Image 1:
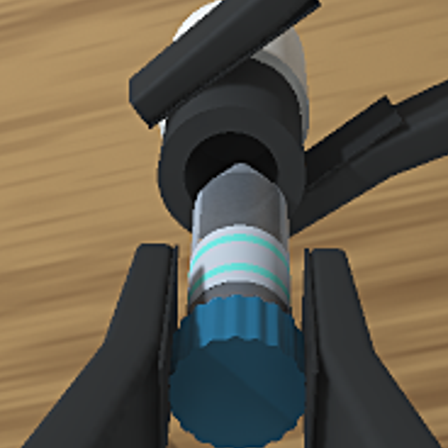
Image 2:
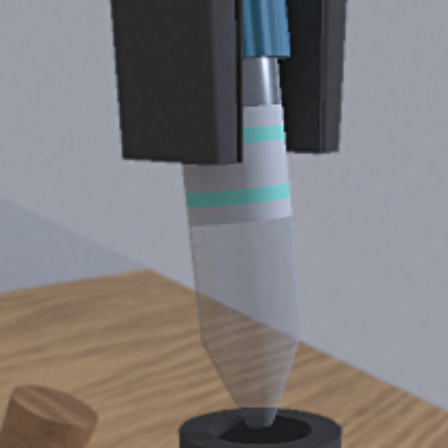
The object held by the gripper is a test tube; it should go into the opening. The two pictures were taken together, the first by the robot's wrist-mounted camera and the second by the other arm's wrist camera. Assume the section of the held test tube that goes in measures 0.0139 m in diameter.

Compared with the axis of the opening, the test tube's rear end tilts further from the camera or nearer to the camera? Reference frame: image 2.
Further
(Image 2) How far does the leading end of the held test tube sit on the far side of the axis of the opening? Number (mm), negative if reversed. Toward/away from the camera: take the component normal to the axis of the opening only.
-2
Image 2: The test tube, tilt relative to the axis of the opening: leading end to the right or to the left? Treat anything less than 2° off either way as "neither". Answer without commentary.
Right
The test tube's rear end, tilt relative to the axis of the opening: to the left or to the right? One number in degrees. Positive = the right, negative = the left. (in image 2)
-5.5
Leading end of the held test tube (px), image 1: (241, 173)
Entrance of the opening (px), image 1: (231, 176)
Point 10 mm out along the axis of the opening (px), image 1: (230, 201)
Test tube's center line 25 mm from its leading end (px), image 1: (240, 256)
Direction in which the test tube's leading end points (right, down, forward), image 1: [0.02, -0.52, 0.86]
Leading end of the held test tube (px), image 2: (259, 424)
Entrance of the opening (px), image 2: (260, 429)
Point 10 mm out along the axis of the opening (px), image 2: (260, 360)
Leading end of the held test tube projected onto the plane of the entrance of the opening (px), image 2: (259, 432)
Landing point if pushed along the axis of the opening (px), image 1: (241, 170)
